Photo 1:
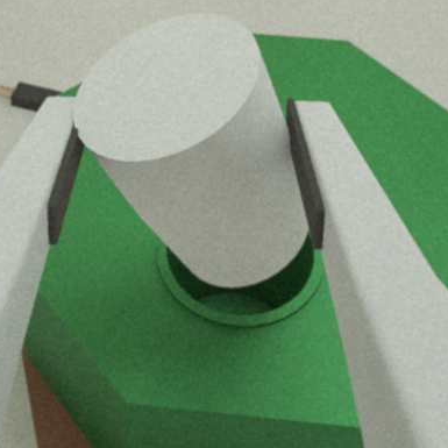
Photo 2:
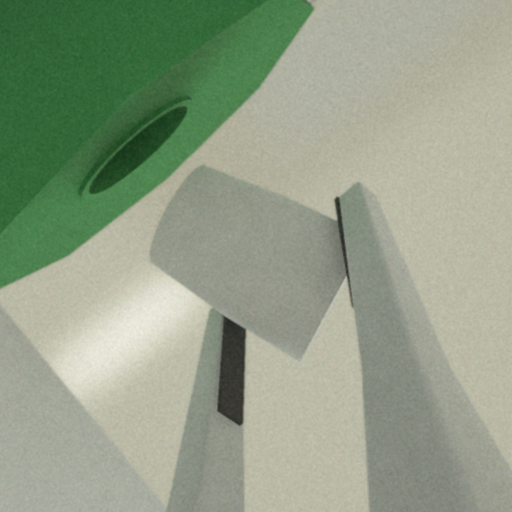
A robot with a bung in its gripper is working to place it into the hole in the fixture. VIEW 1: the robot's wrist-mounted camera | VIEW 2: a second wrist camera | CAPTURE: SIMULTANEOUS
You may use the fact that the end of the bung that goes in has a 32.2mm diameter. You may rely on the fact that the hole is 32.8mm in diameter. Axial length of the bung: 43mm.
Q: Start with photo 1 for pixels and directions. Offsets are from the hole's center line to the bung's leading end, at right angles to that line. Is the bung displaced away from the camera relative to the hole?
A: No
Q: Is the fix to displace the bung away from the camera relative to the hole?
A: Yes
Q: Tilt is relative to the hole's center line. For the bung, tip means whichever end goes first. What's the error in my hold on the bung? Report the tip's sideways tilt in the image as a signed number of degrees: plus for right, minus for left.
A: 21°
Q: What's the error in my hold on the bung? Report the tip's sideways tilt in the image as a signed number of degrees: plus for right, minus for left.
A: 21°
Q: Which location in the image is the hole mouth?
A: (240, 249)
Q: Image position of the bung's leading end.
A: (243, 226)
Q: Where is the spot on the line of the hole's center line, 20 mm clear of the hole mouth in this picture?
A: (245, 192)
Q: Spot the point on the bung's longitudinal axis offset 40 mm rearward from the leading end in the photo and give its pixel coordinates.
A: (170, 92)
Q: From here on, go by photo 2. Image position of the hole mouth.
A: (138, 150)
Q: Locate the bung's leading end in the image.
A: (179, 215)
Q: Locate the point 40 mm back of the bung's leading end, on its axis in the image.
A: (324, 293)
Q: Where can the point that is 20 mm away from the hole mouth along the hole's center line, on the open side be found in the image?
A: (191, 210)
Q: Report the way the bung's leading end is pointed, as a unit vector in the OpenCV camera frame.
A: [-0.87, -0.48, 0.11]
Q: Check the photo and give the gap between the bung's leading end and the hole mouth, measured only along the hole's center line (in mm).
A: 19.6 mm
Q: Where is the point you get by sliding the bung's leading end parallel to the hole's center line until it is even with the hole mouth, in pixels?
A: (125, 154)
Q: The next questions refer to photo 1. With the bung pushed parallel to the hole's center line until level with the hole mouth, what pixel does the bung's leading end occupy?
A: (238, 282)
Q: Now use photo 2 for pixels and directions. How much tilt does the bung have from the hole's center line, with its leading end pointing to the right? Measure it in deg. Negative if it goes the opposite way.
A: -19
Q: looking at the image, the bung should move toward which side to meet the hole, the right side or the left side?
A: the right side
